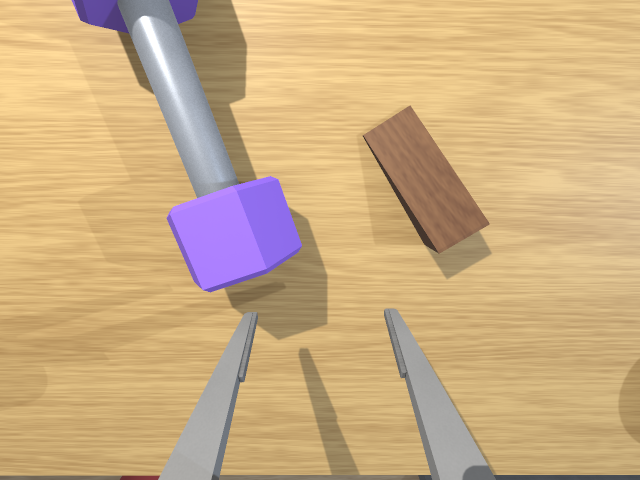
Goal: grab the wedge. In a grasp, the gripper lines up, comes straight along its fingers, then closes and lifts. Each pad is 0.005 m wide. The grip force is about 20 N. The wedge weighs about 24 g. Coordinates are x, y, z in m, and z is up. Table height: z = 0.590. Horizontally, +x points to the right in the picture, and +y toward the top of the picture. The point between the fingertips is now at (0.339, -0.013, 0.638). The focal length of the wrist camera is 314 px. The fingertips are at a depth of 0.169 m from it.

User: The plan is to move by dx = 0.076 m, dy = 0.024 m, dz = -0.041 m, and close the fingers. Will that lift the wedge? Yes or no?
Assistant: No
